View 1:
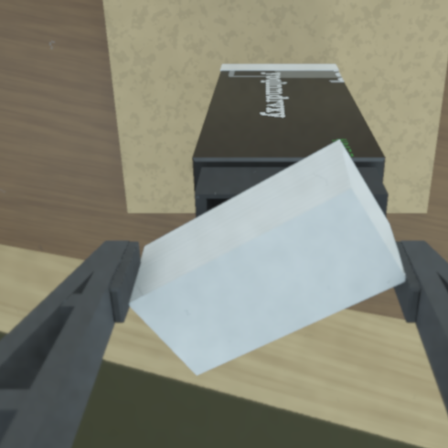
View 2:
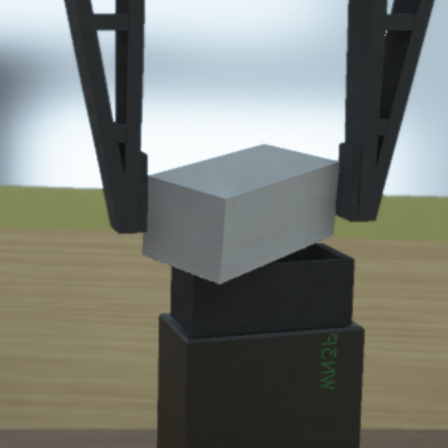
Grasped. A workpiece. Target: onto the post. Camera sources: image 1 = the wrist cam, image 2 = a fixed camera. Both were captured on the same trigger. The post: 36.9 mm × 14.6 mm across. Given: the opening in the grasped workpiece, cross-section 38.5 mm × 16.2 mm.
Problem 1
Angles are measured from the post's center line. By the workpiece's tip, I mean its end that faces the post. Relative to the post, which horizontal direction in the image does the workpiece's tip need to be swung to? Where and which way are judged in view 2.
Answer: Right

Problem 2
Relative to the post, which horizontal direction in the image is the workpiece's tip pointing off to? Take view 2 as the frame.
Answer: Left
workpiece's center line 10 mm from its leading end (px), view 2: [244, 202]

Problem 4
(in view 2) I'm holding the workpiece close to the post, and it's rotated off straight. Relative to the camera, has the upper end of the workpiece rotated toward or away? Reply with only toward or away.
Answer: toward

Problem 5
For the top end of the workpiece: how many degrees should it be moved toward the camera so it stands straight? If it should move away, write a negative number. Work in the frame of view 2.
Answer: -6°
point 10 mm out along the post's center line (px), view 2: [263, 210]
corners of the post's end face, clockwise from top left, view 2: [171, 251], [322, 242], [355, 259], [194, 268]
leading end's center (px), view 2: [241, 245]
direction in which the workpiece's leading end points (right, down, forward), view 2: [-0.03, 0.97, 0.25]

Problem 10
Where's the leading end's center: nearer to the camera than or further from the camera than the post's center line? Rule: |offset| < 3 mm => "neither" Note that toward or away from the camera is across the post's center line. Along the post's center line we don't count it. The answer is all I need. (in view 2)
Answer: neither

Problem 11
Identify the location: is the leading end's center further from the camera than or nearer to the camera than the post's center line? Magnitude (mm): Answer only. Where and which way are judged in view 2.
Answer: 2.1 mm nearer
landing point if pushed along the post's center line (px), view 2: [240, 256]
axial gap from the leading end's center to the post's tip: 2.4 mm
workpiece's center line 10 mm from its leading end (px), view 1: [265, 265]
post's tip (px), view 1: [290, 228]
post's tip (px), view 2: [261, 255]
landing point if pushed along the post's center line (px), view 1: [265, 229]

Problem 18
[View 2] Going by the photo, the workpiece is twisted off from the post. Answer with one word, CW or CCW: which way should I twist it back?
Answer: CW

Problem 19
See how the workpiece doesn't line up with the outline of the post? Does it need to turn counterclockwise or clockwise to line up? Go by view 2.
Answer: clockwise
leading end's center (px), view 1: [265, 234]

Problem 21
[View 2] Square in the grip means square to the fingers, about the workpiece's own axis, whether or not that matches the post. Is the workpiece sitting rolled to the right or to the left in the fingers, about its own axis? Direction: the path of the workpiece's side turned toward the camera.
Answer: right
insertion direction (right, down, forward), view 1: [0.00, -0.46, 0.89]
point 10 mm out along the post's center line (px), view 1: [292, 252]
